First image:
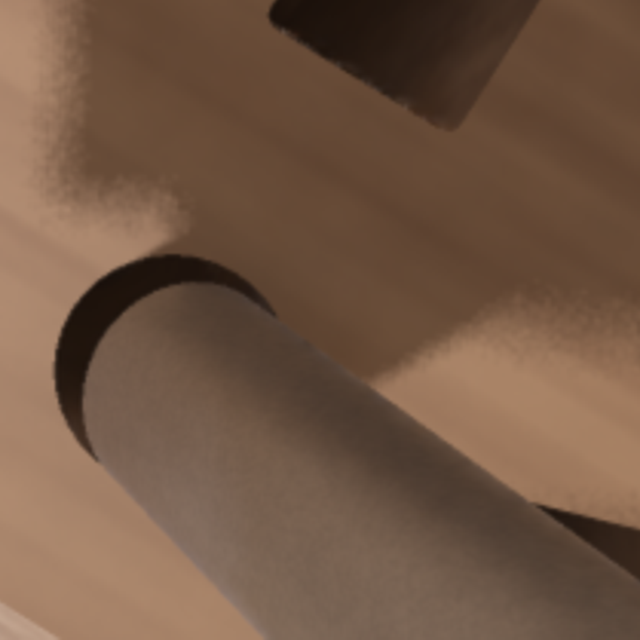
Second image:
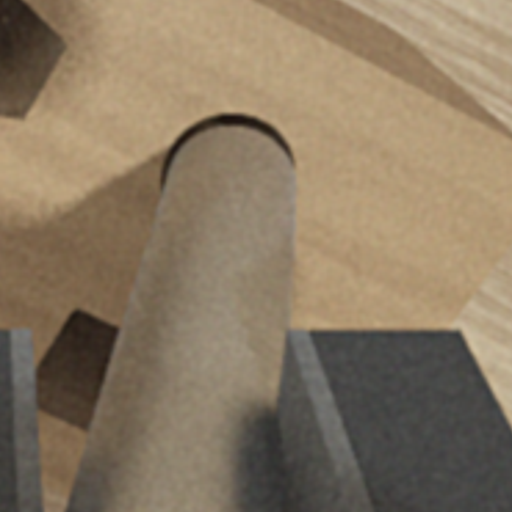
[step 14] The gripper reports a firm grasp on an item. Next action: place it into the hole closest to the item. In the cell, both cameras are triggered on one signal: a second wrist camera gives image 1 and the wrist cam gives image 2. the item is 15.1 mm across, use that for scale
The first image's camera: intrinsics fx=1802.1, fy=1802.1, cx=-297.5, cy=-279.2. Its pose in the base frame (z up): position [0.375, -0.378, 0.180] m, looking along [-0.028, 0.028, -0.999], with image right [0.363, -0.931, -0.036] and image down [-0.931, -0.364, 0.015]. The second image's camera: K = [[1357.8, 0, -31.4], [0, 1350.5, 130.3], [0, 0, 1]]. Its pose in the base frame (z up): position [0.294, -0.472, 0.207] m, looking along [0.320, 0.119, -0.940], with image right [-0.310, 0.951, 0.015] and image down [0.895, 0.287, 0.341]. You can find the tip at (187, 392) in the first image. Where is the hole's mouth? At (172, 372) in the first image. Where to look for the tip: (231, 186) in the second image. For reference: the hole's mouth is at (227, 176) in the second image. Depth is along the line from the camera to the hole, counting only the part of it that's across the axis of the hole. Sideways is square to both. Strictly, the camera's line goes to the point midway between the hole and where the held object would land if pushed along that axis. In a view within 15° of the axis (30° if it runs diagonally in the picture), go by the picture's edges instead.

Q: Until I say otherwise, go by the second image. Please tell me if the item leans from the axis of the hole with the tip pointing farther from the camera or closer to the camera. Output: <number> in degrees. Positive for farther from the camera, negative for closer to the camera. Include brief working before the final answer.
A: Tip at (231, 186)
50 mm back along its center line: (196, 388)
If it were straight, that would be at (349, 411)
The difference has a component of 74.4 px closer to the camera
At about 10.24 px/mm, that's 74.4 / 10.24 = 7.3 mm
Its rear end leans asin(7.3 / 50) = 8° that way, so its tip points farther from the camera
Final answer: 8

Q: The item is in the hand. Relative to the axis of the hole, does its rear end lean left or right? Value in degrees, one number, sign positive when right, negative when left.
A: -12
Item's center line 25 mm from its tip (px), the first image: (409, 587)
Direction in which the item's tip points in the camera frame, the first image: [-0.22, -0.06, 0.97]
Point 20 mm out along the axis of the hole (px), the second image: (264, 245)
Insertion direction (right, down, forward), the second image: [-0.01, -0.34, 0.94]
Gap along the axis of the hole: 3.5 mm
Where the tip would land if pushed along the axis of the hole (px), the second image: (226, 175)
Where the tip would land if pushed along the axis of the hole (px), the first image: (175, 373)

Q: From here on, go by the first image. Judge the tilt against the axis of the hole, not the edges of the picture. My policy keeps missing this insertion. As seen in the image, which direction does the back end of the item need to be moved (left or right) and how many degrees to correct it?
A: Left, 11 degrees

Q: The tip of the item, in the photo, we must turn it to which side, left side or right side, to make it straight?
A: right
